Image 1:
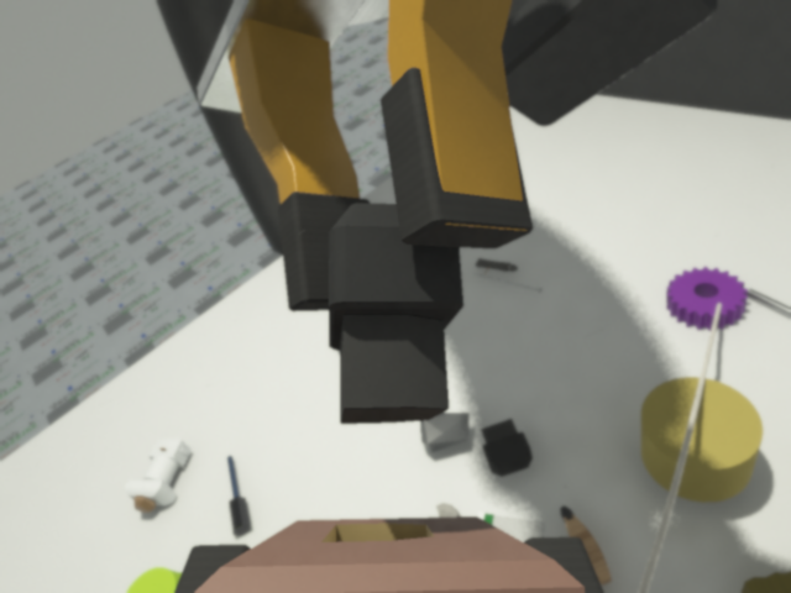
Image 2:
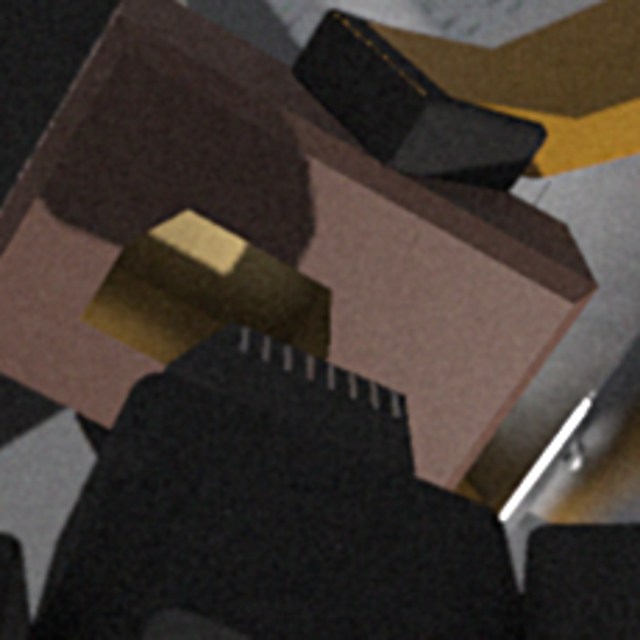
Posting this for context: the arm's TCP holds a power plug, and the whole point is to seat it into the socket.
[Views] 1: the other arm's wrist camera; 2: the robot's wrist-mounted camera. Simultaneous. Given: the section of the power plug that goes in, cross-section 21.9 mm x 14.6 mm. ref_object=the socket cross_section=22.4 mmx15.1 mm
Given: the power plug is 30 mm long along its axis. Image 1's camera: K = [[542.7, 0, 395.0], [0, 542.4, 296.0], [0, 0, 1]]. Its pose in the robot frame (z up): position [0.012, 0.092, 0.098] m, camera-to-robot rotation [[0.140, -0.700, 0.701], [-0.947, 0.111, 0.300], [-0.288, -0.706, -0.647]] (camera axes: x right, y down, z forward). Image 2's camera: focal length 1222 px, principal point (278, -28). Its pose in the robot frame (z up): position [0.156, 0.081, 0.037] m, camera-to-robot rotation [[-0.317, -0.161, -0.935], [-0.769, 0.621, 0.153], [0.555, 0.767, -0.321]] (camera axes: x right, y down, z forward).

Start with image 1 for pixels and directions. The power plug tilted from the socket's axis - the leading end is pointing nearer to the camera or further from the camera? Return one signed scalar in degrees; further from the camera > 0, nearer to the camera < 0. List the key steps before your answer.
Leading end at (390, 417)
30 mm back along its center line: (384, 232)
If it were straight, that would be at (387, 231)
The difference has a component of 0.8 px further from the camera
At about 2.47 px/mm, that's 0.8 / 2.47 = 0.3 mm
Its tail end leans asin(0.3 / 30) = 1° that way, so its leading end points nearer to the camera
Answer: -1
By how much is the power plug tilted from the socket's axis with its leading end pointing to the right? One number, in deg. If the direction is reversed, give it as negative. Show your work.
Leading end at (390, 417)
30 mm back along its center line: (384, 232)
If it were straight, that would be at (387, 231)
The difference has a component of 3.0 px to the left
At about 6.04 px/mm, that's 3.0 / 6.04 = 0.5 mm
Its tail end leans asin(0.5 / 30) = 1° that way, so its leading end points to the right
Answer: 1
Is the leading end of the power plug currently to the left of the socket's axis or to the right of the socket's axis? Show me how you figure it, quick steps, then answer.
Leading end at (390, 417), socket at (379, 531)
Gap along the axis ≈ 16.3 mm
Pushed straight in, it lands at (392, 535)
Its miss has a component of 12.6 px to the right
Scale that way ≈ 6.9 px/mm
Offset = 12.6 / 6.9 = 1.8 mm
Answer: Right
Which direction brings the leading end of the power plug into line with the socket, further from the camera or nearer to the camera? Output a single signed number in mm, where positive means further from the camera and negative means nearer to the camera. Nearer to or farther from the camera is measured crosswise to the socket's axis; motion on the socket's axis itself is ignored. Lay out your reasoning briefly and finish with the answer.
Image 1: leading end at (390, 417), socket at (379, 531)
Image 2: leading end at (282, 428), socket at (220, 313)
Let g be the gap along the axis, d the offset away from image 1's camera, and s the offset to the right in image 1
s ≈ 1.8 mm
In image 1 it looks 15.6 mm out along the axis: 0.99 g + 0.11 d = 15.6
In image 2 it looks 6.0 mm across the axis (right is positive): -0.91 d + 0.42 s = 6.0
Solving: g = 16.4 mm, d = -5.8 mm
Answer: 5.8
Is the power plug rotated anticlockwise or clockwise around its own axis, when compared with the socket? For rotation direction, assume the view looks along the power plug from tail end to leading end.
Anticlockwise
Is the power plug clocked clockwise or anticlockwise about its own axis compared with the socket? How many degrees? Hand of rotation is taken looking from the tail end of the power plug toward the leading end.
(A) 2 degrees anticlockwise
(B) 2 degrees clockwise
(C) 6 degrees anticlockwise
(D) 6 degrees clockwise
C
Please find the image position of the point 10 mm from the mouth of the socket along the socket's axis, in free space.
(379, 461)
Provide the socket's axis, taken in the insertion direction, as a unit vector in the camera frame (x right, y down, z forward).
[0.02, 0.95, -0.30]
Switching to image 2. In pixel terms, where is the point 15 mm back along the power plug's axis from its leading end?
(277, 557)
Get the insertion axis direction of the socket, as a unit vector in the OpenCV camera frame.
[0.01, -0.23, 0.97]
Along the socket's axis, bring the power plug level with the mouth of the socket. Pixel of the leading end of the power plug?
(282, 326)
